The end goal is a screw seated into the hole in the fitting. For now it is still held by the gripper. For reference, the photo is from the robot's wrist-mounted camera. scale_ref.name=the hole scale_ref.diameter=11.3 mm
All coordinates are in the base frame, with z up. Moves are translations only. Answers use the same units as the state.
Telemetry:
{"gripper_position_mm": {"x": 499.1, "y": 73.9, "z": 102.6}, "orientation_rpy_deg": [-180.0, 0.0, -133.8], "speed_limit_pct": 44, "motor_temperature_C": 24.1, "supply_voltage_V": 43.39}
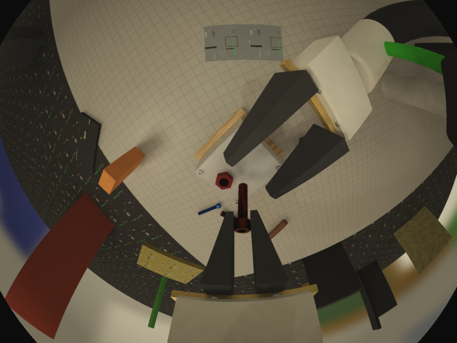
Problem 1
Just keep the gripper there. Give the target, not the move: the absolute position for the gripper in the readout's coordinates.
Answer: {"x": 499.1, "y": 73.9, "z": 102.6}
